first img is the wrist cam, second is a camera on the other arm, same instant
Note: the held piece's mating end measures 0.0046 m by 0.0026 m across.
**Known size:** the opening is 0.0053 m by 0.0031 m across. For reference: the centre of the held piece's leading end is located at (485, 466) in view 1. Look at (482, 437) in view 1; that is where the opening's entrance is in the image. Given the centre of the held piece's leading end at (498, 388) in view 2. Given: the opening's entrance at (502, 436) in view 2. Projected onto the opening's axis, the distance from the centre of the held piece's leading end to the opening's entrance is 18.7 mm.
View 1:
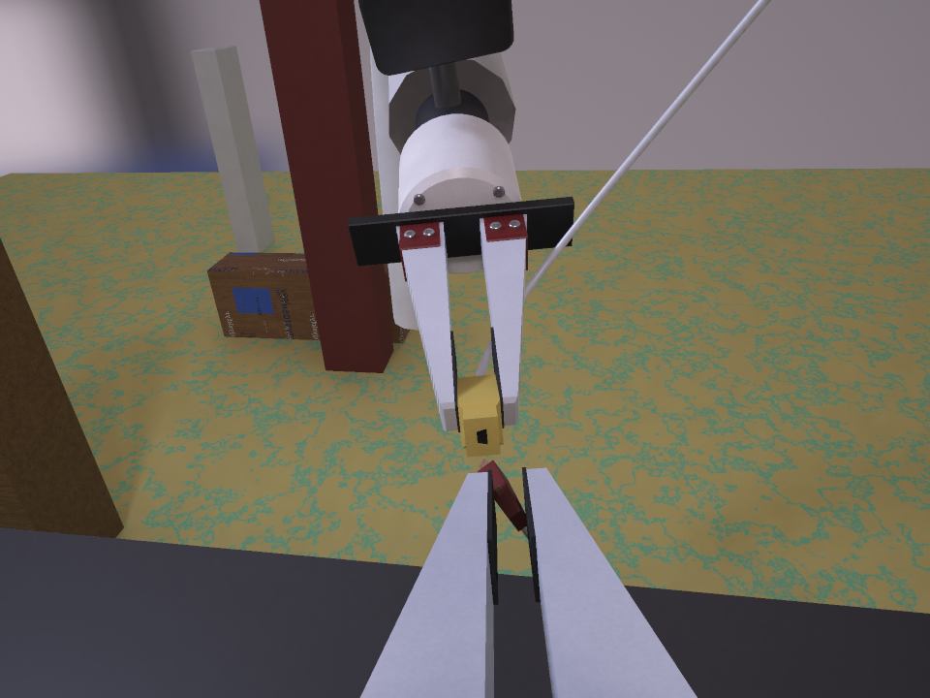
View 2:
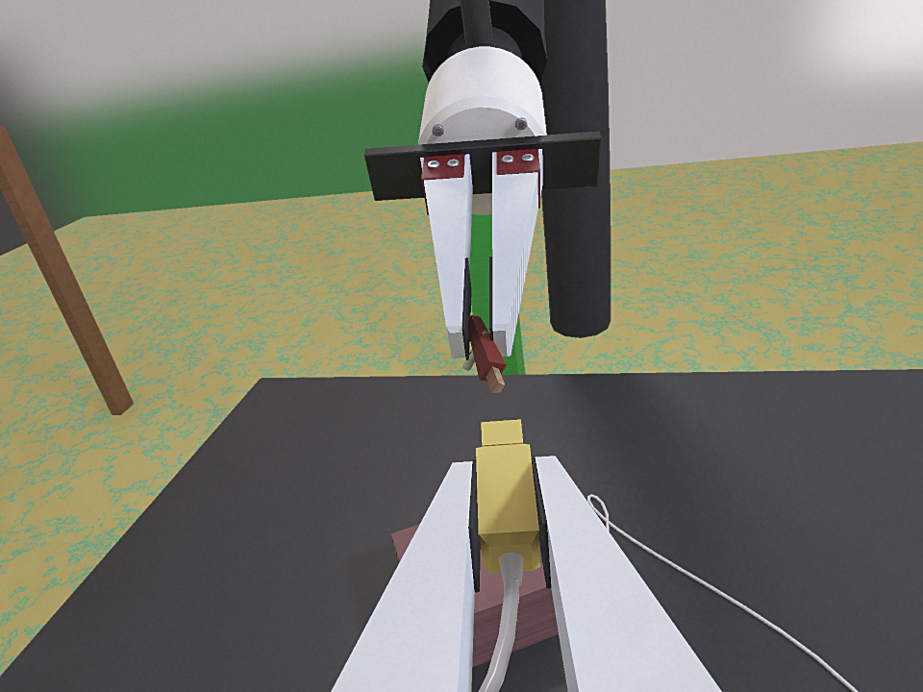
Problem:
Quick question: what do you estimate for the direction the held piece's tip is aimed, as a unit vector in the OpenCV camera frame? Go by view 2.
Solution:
[0.22, 0.66, -0.72]
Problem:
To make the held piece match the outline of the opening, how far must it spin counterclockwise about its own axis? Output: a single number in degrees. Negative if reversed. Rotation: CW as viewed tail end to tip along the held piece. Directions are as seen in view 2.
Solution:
-29
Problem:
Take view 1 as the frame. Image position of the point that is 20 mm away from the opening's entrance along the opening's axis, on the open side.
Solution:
(485, 467)
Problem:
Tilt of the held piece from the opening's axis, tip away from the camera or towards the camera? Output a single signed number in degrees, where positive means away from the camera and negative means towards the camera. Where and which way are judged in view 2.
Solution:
+2
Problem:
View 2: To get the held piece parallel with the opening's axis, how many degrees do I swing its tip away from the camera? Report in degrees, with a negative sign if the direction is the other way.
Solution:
-2
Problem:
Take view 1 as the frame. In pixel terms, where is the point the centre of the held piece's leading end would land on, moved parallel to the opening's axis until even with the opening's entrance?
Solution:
(482, 438)
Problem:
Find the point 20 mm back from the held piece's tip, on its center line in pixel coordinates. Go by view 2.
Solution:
(482, 343)
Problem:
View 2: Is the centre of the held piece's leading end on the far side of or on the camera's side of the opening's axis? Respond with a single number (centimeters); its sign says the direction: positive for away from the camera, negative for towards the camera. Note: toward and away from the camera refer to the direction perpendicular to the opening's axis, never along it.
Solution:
+0.04
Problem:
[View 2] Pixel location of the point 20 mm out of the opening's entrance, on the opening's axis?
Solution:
(498, 384)
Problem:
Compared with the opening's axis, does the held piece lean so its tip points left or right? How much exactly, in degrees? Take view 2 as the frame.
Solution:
12 degrees right
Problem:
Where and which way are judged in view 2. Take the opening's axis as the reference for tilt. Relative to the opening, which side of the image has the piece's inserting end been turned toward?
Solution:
Right
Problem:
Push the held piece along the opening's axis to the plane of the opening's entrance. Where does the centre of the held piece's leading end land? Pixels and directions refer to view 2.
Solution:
(502, 437)
